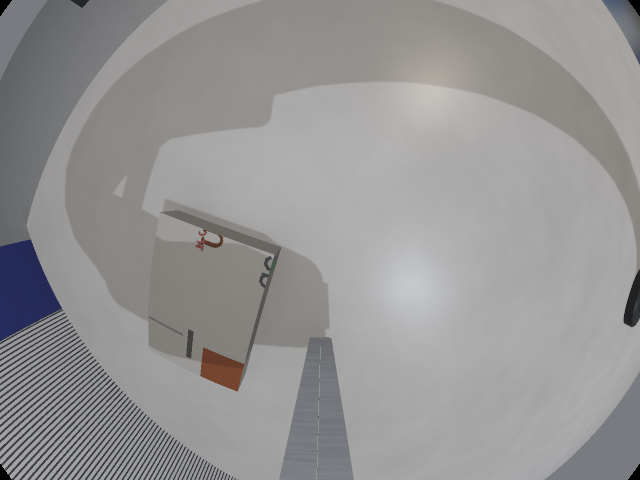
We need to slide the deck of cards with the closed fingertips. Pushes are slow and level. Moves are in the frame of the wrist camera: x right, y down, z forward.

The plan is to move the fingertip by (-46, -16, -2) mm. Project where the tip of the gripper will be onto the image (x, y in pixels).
(238, 315)

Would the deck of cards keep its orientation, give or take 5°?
Yes.
